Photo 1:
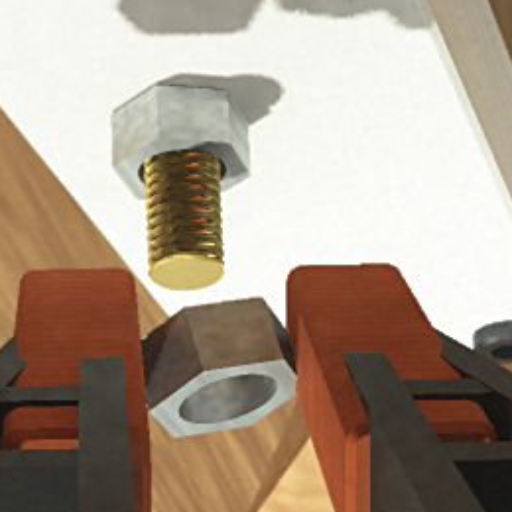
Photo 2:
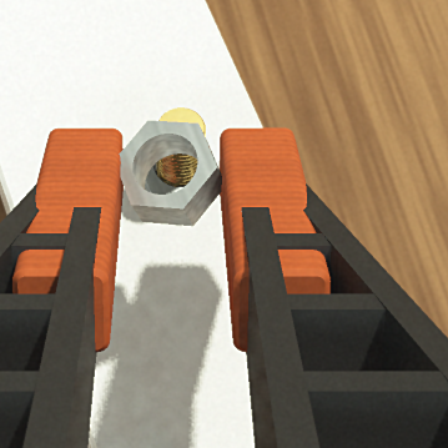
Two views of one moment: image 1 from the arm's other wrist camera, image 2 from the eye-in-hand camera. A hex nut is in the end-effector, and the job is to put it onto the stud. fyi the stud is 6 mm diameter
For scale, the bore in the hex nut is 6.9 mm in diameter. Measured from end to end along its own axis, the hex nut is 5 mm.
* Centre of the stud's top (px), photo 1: (186, 275)
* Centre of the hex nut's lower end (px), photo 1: (207, 333)
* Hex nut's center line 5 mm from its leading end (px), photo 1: (227, 398)
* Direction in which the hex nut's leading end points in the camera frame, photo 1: [-0.23, -0.83, 0.50]
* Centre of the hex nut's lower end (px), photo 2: (176, 183)
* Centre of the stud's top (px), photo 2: (181, 128)
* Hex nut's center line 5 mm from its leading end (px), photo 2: (165, 164)
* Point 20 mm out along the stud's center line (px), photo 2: (182, 38)
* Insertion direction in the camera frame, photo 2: [0.00, 0.47, 0.88]
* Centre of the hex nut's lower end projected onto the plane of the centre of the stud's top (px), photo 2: (175, 224)
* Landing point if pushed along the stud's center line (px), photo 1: (200, 195)
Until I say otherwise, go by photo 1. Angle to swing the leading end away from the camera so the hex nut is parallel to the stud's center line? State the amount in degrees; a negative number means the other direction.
-1
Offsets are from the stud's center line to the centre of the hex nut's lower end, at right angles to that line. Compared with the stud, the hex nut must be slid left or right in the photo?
Left
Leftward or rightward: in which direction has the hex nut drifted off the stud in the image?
Rightward
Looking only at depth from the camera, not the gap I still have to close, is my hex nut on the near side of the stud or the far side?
It's on the near side.
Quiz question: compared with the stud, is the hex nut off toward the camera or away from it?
Toward it
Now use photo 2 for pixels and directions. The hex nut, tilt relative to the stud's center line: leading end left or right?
Right
